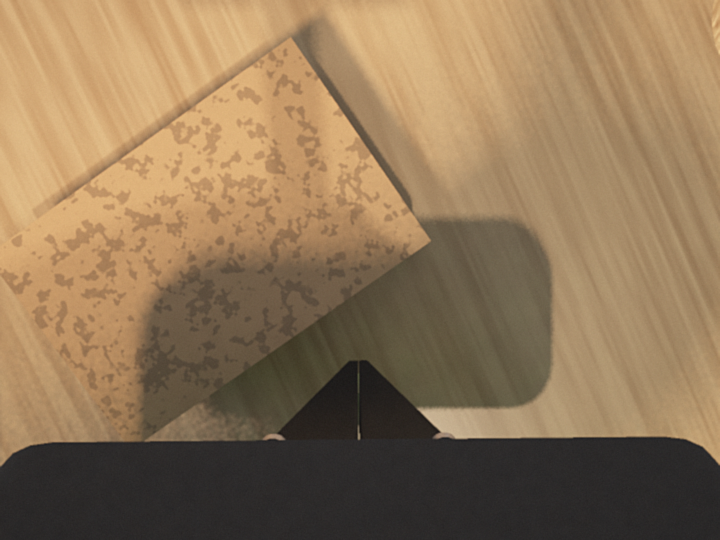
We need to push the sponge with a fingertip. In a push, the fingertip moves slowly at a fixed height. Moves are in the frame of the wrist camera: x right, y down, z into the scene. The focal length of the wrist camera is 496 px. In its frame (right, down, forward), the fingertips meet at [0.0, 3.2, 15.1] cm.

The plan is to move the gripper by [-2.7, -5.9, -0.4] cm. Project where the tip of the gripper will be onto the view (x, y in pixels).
[267, 179]

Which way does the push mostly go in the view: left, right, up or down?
up

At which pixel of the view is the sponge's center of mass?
[223, 247]

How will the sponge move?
It slides, and turns counterclockwise by about 35° (seen from above).

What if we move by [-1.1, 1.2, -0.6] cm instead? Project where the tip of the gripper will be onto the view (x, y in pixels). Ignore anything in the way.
[320, 420]

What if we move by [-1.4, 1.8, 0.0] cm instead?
[313, 434]
